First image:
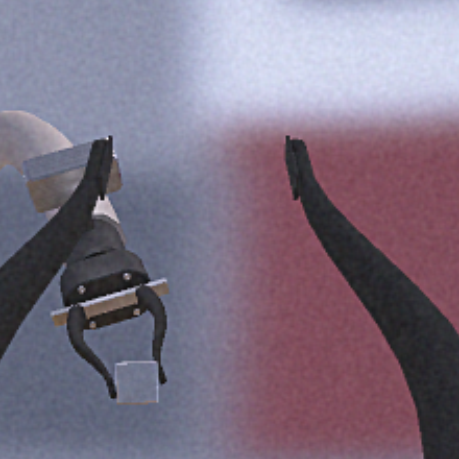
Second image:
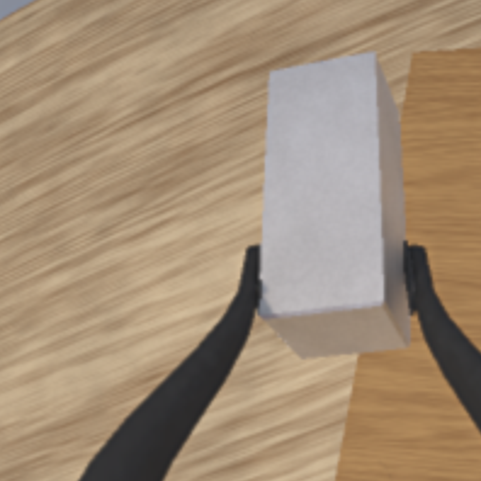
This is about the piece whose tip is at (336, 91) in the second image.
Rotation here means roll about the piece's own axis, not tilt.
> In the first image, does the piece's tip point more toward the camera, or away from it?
toward
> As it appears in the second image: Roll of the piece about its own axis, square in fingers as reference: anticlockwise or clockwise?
anticlockwise
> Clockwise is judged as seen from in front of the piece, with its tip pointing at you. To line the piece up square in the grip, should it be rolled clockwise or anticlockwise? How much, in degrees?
anticlockwise, 16°
